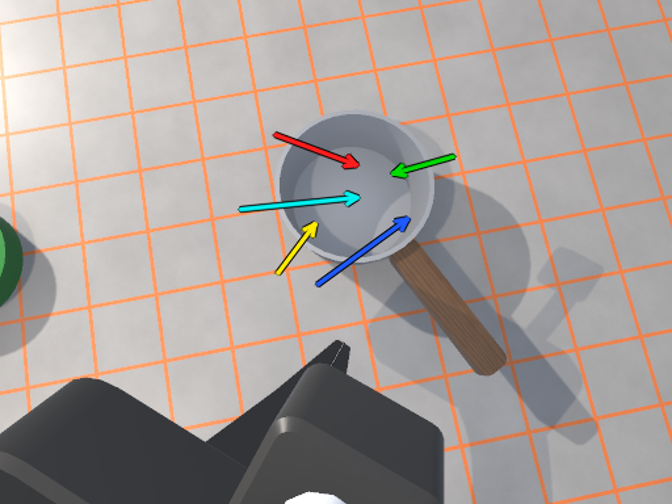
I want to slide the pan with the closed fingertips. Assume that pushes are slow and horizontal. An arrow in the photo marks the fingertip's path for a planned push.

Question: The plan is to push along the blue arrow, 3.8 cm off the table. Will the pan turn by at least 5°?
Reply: Yes
